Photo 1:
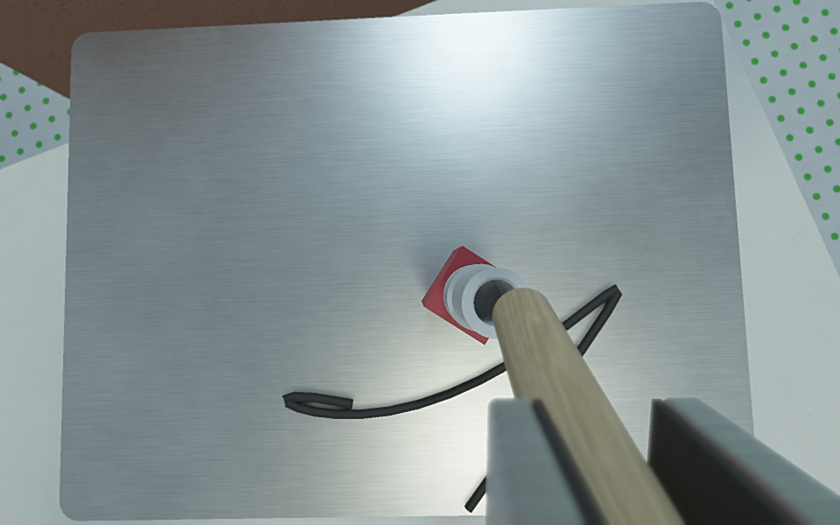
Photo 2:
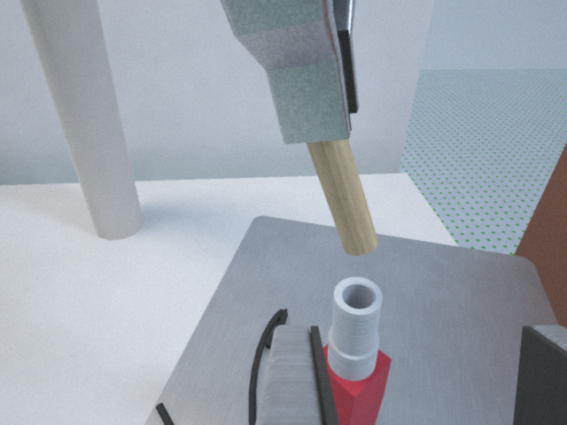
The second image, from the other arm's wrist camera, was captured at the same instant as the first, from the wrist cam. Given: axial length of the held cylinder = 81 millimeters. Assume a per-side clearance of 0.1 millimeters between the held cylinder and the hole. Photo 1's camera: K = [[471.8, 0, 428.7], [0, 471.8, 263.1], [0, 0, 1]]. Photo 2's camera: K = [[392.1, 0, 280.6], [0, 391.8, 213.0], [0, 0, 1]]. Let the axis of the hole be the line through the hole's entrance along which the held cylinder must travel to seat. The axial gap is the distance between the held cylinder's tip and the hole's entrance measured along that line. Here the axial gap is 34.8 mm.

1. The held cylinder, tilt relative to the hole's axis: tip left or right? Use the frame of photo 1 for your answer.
Right
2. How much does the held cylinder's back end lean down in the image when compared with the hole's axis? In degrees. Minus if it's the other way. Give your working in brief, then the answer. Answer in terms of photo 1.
Tip at (521, 315)
50 mm back along its center line: (575, 439)
If it were straight, that would be at (597, 343)
The difference has a component of 100.1 px down in the image
At about 6.22 px/mm, that's 100.1 / 6.22 = 16.1 mm
Its back end leans asin(16.1 / 50) = 19° that way, so its tip points up in the image
=> 19
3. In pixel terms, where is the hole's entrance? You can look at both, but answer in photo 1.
(497, 303)
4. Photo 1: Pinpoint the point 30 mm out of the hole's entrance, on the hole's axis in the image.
(517, 309)
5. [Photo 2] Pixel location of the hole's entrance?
(358, 295)
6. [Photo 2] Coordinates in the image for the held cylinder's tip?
(360, 244)
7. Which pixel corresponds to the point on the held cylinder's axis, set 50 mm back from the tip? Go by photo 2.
(328, 145)
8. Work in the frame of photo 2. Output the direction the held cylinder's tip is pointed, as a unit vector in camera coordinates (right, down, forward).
[0.35, 0.81, 0.47]
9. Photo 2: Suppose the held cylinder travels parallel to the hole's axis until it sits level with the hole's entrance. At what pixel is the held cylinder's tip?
(355, 294)
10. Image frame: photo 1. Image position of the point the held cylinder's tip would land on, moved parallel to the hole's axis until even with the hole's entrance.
(497, 306)
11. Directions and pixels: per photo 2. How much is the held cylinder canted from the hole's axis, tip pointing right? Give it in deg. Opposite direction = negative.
19
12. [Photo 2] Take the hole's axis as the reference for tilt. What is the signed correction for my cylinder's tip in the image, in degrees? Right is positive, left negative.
-19°
